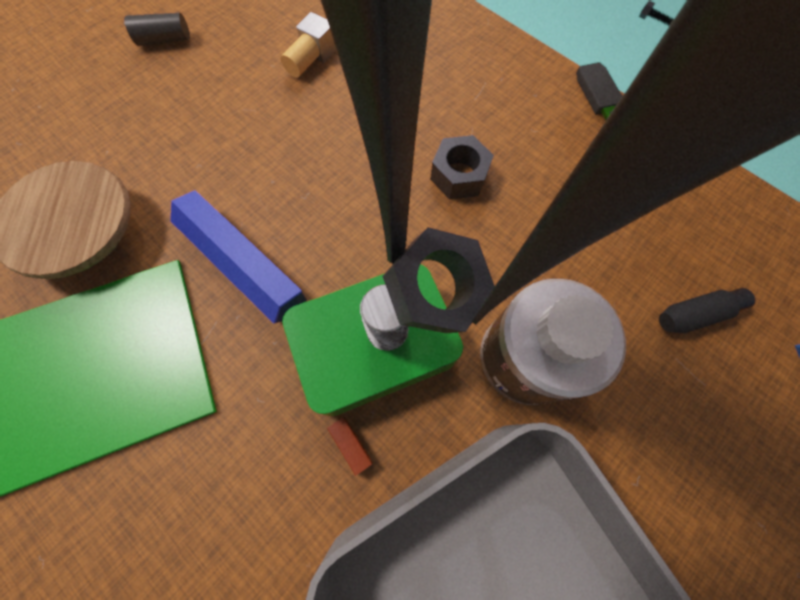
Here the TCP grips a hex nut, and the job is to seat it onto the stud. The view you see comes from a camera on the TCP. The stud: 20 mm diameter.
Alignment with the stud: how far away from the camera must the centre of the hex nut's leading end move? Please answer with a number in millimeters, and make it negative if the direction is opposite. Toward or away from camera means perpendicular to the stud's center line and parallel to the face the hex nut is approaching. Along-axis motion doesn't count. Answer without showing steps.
-7
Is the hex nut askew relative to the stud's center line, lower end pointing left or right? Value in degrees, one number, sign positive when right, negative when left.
-15
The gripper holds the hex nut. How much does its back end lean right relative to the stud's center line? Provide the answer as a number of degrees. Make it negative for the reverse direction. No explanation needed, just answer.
15
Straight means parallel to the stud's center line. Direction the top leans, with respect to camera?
Toward the camera.
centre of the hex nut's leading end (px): (429, 286)
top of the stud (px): (385, 307)
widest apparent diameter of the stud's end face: 46 px
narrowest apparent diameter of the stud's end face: 44 px
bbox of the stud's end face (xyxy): [362, 285, 408, 329]
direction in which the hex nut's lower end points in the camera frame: [-0.26, 0.12, 0.96]
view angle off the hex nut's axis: 21 degrees
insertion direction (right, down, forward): [-0.01, 0.32, 0.95]
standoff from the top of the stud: 9 mm
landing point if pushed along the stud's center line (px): (427, 294)
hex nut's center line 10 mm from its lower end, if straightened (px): (432, 276)
